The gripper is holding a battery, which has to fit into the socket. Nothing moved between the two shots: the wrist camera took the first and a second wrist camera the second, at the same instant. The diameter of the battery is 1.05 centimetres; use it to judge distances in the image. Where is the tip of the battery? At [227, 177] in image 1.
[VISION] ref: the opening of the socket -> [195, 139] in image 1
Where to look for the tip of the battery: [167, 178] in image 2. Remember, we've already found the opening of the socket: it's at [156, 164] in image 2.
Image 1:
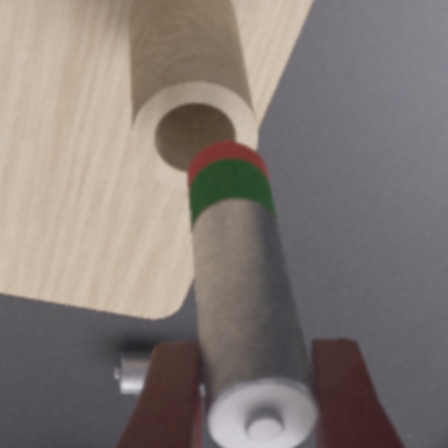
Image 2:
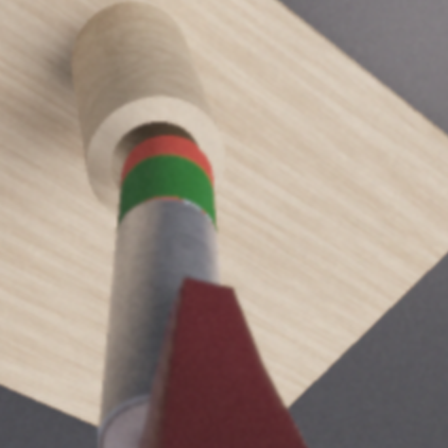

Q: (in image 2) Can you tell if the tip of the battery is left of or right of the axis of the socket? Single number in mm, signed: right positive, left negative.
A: 0.9
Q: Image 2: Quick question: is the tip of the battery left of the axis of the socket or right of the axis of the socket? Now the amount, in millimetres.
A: Right, 0.9 mm
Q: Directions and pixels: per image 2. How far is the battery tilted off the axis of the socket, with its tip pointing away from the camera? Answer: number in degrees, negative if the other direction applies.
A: 3
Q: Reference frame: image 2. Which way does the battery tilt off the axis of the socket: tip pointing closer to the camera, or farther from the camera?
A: Farther
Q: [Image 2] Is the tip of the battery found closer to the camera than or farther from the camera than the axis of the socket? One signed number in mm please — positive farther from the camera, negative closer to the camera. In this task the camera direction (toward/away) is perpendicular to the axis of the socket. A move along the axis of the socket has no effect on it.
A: -3.5
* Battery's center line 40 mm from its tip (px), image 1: [258, 390]
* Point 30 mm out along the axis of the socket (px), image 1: [212, 295]
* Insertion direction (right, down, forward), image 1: [-0.11, -0.80, 0.59]
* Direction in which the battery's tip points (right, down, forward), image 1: [-0.10, -0.71, 0.70]
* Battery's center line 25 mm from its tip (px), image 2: [165, 306]
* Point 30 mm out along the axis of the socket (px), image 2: [193, 311]
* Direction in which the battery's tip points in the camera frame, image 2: [0.00, -0.68, 0.74]
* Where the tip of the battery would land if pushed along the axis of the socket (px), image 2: [156, 136]
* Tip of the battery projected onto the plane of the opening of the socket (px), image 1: [220, 132]
